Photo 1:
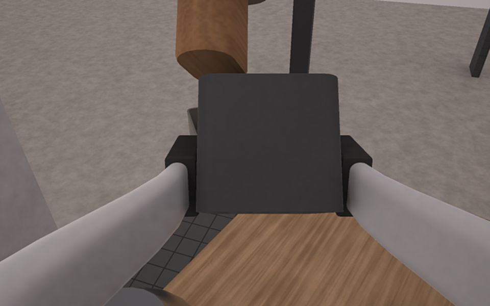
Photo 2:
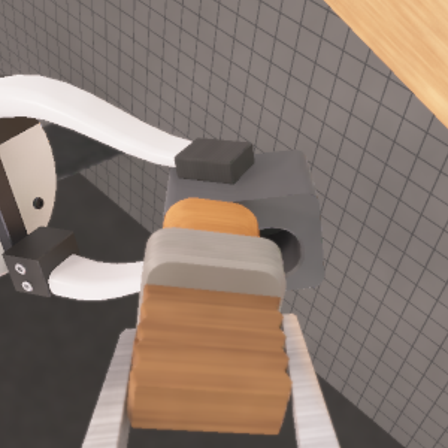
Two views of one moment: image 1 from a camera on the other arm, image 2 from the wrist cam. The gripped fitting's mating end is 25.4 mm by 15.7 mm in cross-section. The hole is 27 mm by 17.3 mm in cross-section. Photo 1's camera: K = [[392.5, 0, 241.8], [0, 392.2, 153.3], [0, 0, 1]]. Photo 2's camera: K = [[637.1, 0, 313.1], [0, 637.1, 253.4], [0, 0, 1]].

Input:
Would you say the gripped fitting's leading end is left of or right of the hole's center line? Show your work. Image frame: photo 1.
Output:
Tip at (212, 68), hole at (272, 104)
Gap along the axis ≈ 6.6 mm
Pushed straight in, it lands at (212, 92)
Its miss has a component of 59.6 px left
Scale that way ≈ 3.62 px/mm
Offset = 59.6 / 3.62 = 16.5 mm
So: left
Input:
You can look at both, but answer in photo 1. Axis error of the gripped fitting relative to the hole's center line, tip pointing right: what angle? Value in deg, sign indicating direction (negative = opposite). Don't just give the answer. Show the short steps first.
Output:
Tip at (212, 68)
10 mm back along its center line: (213, 33)
If it were straight, that would be at (213, 33)
The difference has a component of 0.4 px right
At about 3.71 px/mm, that's 0.4 / 3.71 = 0.1 mm
Its rear end leans asin(0.1 / 10) = 1° that way, so its tip points left
So: -1
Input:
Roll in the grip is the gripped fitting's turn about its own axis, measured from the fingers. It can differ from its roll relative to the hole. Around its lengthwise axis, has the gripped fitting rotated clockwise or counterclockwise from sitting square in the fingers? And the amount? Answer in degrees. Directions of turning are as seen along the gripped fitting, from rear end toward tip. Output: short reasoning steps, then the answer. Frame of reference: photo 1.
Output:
Across its tip, its midline runs from (187, 71) to (239, 65)
Square in the fingers, that would run from (185, 68) to (241, 68)
So it's rolled about 13° clockwise
So: clockwise, 13°
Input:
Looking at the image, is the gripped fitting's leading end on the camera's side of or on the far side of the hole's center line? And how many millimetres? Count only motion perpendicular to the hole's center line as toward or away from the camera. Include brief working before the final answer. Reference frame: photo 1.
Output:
Photo 1: tip at (212, 68), hole at (272, 104)
Photo 2: tip at (211, 224), hole at (256, 256)
Let g be the gap along the axis, d the offset away from photo 1's camera, and s the offset to the right in photo 1
s ≈ -16.4 mm
In photo 1 it looks 9.8 mm out along the axis: 0.96 g - 0.28 d - 0.02 s = 9.8
In photo 2 it looks -11.3 mm across the axis (right is positive): 1.0 d + 0.02 s = -11.3
Solving: g = 6.7 mm, d = -11.0 mm
So: camera's side, 11.0 mm
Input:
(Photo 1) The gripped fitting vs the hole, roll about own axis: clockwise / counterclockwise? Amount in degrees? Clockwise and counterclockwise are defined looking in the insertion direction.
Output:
clockwise, 16°
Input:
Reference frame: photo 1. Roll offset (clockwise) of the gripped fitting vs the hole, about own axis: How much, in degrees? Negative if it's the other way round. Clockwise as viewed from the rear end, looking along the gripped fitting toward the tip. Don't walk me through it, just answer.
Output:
16
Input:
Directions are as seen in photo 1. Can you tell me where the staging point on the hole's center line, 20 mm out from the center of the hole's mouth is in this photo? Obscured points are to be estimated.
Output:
(271, 39)
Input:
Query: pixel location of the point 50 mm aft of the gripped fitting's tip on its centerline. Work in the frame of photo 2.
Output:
(210, 345)
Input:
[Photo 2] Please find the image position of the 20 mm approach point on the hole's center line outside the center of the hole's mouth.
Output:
(260, 296)
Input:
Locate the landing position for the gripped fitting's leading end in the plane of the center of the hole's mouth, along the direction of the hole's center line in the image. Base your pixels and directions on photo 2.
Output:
(211, 212)
